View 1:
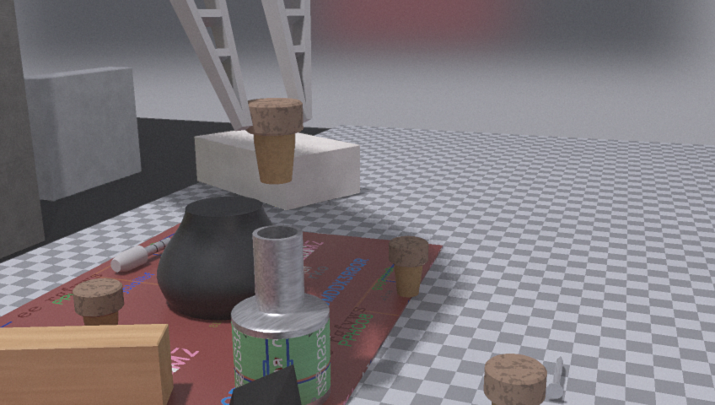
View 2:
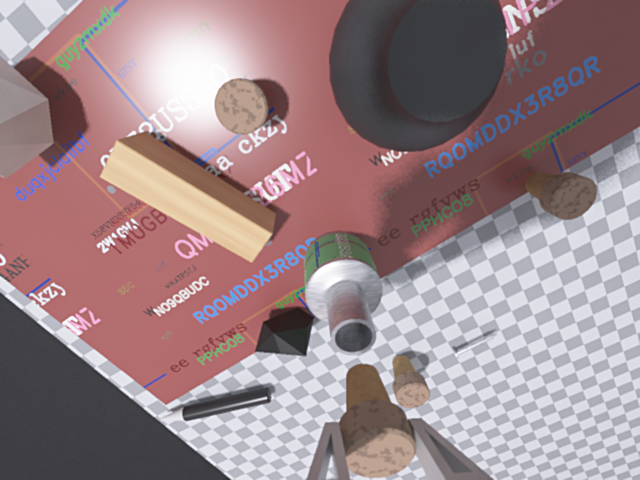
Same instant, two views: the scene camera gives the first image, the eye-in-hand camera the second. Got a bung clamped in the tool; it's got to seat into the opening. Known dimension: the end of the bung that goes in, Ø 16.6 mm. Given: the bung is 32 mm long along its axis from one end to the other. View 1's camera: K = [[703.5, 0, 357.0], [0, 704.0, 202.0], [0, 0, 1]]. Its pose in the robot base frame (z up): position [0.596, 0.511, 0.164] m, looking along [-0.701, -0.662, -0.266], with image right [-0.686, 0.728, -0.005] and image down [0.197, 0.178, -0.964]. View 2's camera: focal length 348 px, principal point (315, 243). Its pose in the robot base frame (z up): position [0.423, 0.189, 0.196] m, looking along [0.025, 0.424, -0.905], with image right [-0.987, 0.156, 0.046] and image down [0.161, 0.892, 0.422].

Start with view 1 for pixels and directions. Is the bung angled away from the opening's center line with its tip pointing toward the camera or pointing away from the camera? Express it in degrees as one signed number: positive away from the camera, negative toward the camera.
0
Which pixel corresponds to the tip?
(276, 180)
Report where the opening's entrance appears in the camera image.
(277, 232)
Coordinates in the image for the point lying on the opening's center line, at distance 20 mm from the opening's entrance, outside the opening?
(275, 185)
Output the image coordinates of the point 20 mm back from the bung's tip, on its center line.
(274, 131)
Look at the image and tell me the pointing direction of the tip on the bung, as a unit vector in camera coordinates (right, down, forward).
[0.00, 0.96, 0.27]
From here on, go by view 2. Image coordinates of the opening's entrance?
(353, 337)
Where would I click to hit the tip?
(362, 375)
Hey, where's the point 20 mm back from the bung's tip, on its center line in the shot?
(371, 421)
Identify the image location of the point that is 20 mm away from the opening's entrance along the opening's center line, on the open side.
(360, 371)
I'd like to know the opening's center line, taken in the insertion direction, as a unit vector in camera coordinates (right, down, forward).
[-0.05, -0.42, 0.91]
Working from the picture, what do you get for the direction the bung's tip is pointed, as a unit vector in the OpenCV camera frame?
[-0.05, -0.42, 0.90]
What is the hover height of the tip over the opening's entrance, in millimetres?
22.2 mm
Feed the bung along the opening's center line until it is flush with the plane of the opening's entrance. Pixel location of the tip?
(353, 337)
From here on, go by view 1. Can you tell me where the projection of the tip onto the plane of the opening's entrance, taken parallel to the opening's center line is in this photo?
(278, 232)
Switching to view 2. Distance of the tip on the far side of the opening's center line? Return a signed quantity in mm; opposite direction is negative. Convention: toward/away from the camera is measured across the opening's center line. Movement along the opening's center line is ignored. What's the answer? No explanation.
0.1
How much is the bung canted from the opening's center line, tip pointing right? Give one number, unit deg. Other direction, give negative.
0
